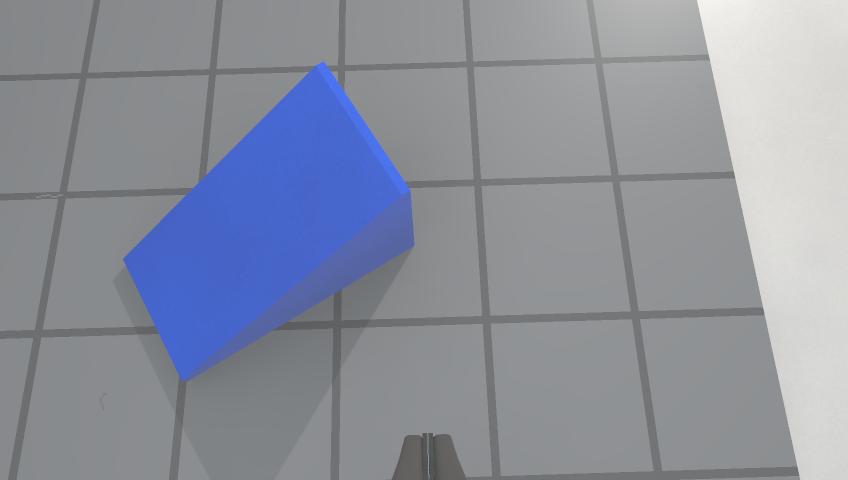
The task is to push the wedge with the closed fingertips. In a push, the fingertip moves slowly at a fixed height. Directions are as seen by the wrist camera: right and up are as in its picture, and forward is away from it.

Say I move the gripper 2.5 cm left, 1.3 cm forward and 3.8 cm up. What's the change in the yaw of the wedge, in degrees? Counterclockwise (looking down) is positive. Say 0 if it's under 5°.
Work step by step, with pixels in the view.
The push goes from [428, 448] to [314, 254].
In the view, it goes mostly up.
The center of mass is at [292, 219]. Projected to the push's height, it's at [286, 210].
The push's line passes through the center of mass.
Pushing up, through the center of mass, slides it with almost no turn.
Answer: 0
